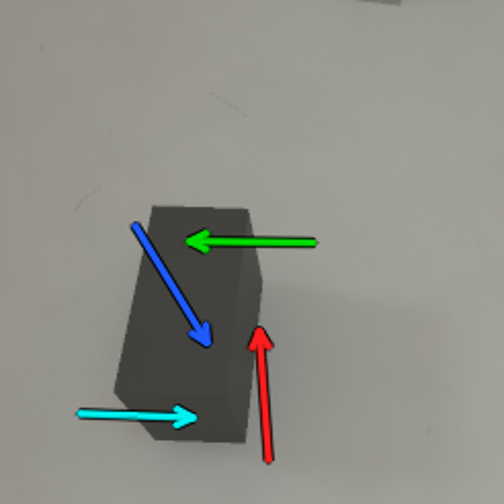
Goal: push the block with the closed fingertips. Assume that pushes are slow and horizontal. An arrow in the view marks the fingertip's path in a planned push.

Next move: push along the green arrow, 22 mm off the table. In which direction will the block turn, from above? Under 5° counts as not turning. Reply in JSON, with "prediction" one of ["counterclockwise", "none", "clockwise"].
{"prediction": "counterclockwise"}
